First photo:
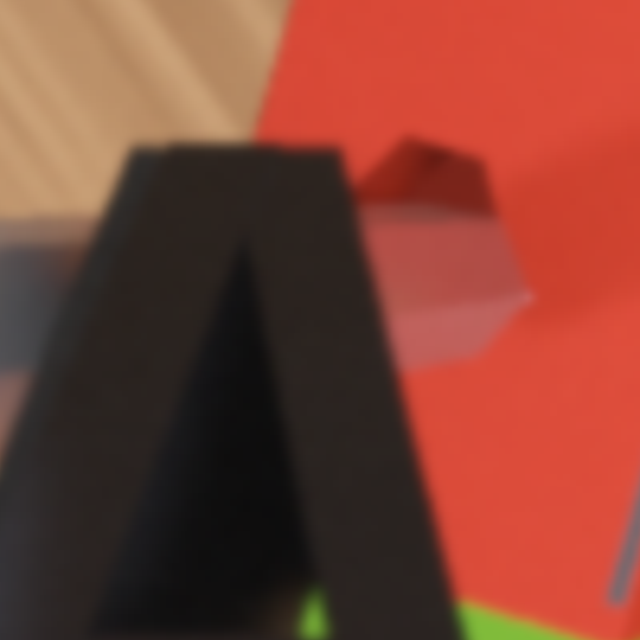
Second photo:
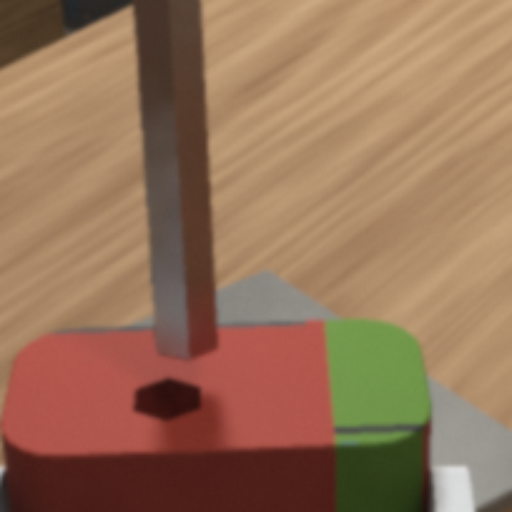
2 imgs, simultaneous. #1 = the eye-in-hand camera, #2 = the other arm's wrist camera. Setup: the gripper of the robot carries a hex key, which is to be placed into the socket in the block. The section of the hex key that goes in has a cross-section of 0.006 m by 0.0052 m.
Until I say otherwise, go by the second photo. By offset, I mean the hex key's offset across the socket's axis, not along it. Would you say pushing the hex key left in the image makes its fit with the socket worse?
No
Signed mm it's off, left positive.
-2 mm
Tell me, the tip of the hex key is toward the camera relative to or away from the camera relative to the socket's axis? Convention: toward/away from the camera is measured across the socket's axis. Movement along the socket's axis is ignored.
Away
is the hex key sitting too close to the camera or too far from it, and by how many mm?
too far from the camera, 3 mm
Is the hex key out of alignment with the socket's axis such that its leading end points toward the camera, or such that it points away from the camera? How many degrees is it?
5.6° toward
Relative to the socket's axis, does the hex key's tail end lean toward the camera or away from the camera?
Away
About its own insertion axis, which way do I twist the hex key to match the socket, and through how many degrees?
Clockwise, through 6.4 degrees.
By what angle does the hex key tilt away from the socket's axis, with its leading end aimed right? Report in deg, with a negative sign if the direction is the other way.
0.0
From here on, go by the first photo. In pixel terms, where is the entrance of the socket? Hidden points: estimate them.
(425, 216)
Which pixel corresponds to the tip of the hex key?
(452, 280)
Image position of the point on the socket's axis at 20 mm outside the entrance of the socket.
(240, 208)
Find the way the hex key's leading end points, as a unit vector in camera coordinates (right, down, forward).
[0.00, -0.09, 1.00]
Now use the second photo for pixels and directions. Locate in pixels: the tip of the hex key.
(186, 346)
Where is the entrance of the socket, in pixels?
(167, 398)
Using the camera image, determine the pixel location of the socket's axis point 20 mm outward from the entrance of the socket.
(153, 188)
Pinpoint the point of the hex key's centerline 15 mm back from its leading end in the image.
(177, 182)
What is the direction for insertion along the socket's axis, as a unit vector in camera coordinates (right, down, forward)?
[0.01, 0.89, 0.46]
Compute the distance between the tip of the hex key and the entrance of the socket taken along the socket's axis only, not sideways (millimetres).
3
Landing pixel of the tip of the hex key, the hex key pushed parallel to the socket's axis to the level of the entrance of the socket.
(188, 380)
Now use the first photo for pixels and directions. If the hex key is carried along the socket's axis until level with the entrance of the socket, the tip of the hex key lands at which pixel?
(479, 279)
